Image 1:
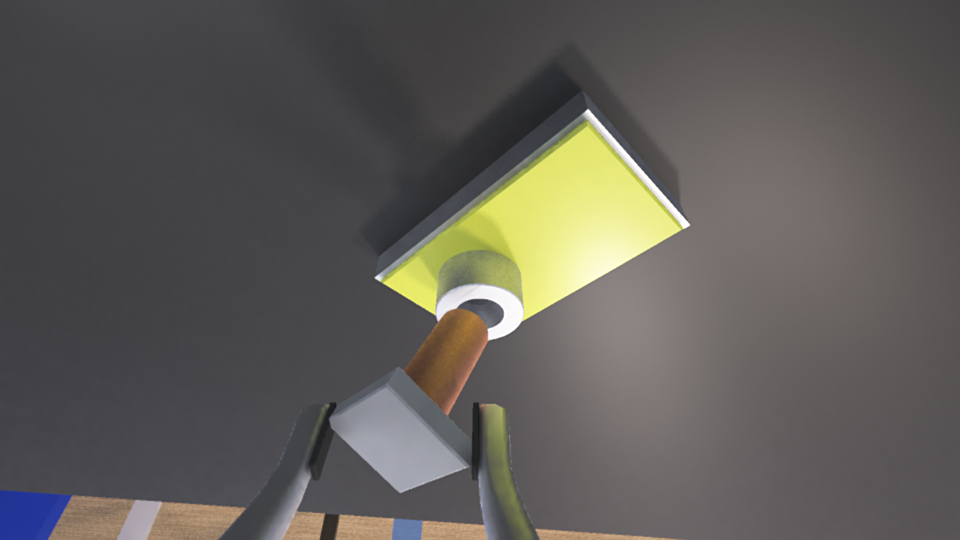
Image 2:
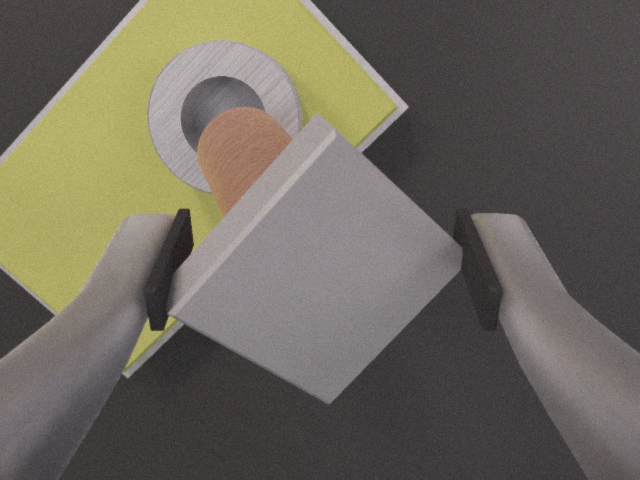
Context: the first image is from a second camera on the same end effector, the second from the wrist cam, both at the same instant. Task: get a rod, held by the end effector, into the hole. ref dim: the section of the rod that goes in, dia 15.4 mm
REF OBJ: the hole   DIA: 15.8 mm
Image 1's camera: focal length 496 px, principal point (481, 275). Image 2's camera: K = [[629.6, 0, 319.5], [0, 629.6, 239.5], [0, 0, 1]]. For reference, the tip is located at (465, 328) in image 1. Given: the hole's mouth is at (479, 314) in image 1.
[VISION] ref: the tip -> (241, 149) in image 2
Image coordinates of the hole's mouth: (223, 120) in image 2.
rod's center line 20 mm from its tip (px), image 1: (438, 371)
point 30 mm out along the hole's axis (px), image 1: (479, 399)
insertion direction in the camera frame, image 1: [0.00, -0.72, 0.69]
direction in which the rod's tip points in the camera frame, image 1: [0.34, -0.49, 0.80]
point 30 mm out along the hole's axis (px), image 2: (190, 135)
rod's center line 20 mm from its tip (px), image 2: (272, 196)
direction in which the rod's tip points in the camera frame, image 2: [-0.33, -0.46, 0.82]
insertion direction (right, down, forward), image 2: [0.00, -0.25, 0.97]
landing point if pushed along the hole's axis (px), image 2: (247, 143)
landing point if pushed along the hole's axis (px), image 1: (466, 305)
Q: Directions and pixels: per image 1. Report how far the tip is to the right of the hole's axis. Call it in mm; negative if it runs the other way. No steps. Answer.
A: -4.3
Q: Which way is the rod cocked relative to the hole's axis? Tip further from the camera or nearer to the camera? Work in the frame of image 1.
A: further
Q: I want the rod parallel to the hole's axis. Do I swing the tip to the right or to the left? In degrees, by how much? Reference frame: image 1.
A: 20 degrees left
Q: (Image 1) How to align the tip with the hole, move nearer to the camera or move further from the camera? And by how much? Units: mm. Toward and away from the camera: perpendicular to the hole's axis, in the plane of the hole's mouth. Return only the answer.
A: 4.2 mm further
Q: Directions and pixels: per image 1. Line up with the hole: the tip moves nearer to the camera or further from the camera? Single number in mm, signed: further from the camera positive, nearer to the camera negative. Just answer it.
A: 4.2
